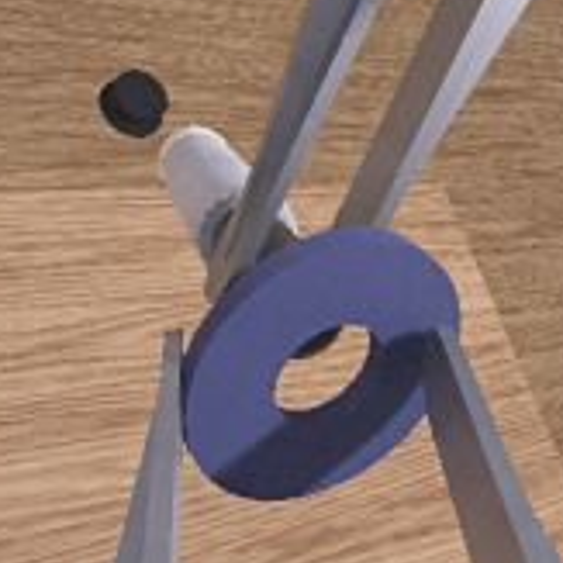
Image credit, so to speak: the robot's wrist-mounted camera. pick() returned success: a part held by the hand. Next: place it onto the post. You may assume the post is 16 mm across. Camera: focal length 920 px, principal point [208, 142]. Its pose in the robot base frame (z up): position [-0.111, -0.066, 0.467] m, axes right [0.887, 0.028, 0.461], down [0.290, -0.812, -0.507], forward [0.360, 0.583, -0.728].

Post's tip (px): [302, 316]
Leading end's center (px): [316, 360]
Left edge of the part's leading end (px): [174, 397]
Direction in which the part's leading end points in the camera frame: [-0.40, -0.41, 0.82]
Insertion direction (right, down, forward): [-0.15, -0.17, 0.97]
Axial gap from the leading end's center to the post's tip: 8.6 mm
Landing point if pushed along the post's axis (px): [302, 339]
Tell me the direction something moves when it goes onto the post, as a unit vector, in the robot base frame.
[0.17, 0.70, -0.69]
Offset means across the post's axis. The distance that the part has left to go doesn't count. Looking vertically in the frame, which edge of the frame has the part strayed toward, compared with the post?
The bottom edge
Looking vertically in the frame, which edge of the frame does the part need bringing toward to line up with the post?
The top edge
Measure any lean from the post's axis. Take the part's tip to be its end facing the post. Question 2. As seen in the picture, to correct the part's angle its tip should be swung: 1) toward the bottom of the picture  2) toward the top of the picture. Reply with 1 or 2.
1
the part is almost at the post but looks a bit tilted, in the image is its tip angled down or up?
its tip is angled up.
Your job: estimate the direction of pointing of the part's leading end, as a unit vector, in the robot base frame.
[-0.17, 0.80, -0.57]
